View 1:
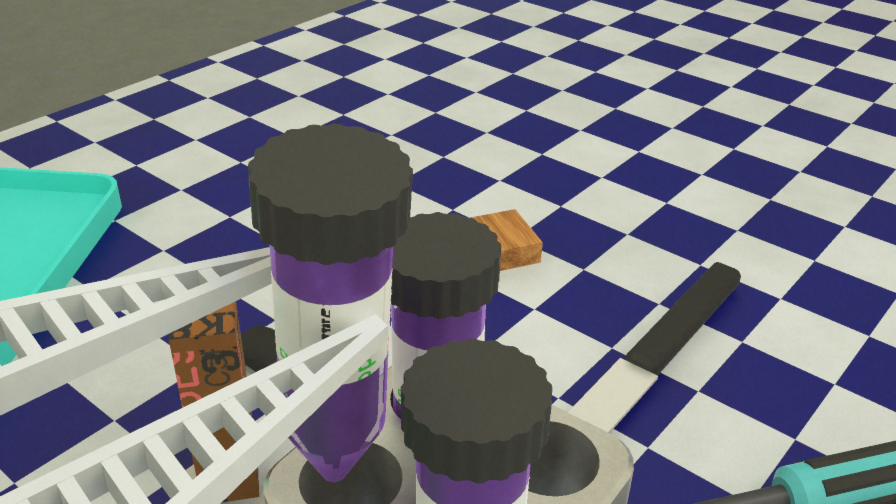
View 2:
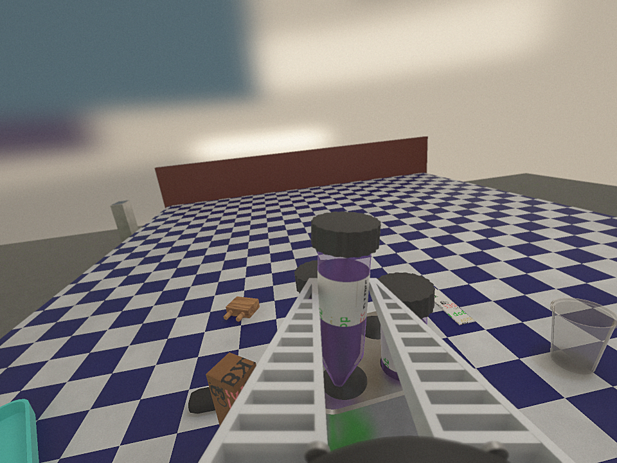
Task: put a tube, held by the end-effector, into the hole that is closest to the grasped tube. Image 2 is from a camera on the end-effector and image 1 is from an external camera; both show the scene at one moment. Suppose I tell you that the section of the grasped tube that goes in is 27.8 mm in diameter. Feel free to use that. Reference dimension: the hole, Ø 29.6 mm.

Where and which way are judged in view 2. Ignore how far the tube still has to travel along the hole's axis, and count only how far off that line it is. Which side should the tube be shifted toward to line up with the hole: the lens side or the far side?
the far side

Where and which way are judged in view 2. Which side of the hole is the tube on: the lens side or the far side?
the lens side
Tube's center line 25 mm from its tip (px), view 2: (340, 349)

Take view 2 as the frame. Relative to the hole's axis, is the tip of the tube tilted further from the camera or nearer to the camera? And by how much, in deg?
1° further

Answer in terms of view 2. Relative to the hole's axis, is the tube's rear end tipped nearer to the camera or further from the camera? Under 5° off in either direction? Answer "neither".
neither
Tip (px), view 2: (338, 382)
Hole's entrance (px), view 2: (343, 379)
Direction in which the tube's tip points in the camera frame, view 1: [-0.07, 0.77, 0.64]
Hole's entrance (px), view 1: (350, 478)
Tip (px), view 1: (334, 472)
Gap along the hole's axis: 2 mm
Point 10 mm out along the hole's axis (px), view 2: (342, 367)
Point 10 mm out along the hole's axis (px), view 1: (349, 453)

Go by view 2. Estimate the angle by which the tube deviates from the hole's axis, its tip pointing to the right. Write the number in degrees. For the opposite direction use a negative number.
-6

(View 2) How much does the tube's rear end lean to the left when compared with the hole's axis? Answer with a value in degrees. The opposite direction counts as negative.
-6
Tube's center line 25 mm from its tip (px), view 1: (333, 414)
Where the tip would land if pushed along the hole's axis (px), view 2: (338, 384)

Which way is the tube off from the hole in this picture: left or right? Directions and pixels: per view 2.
left
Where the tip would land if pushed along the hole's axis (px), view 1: (334, 476)
